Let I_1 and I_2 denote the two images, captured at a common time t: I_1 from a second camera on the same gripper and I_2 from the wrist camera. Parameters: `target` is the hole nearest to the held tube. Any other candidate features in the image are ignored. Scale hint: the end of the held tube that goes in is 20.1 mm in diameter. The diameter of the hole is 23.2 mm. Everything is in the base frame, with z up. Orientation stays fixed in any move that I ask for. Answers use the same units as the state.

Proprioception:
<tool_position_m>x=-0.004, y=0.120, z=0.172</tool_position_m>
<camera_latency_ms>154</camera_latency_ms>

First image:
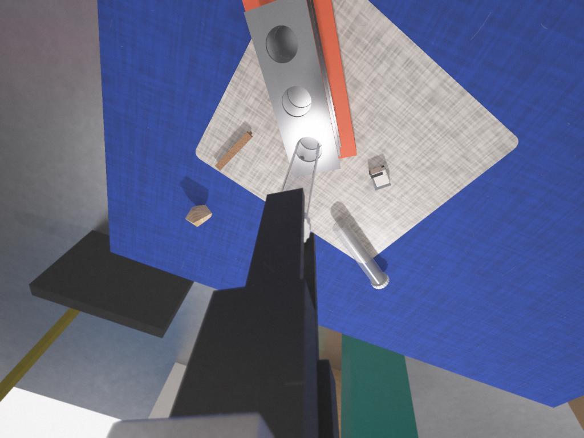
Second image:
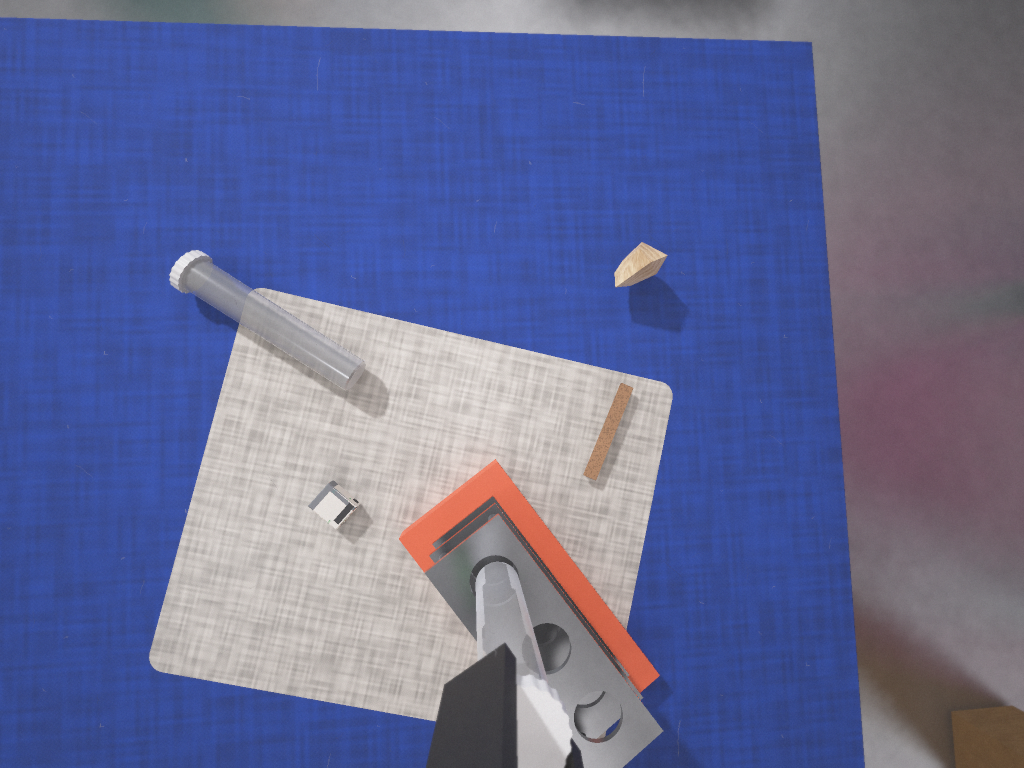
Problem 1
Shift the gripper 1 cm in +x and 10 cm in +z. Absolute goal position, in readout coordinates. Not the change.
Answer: x=0.006, y=0.120, z=0.272
